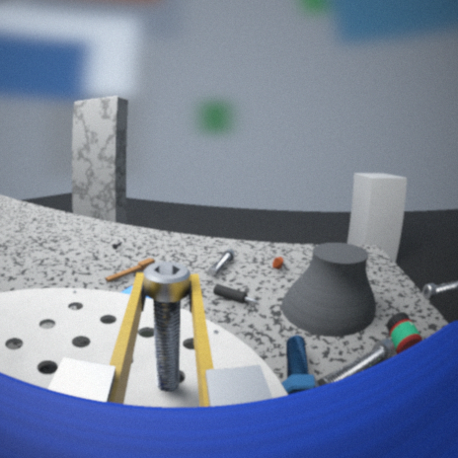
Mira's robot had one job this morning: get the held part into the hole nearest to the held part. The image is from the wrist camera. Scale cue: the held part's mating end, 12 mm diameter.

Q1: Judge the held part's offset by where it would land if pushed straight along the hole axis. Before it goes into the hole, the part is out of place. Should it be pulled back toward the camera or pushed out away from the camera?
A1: Pushed out
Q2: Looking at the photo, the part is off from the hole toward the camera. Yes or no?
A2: Yes
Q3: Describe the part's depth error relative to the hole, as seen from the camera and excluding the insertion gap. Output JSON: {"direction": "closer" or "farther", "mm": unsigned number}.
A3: {"direction": "closer", "mm": 7.9}
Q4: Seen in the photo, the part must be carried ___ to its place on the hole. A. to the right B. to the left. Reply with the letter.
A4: A
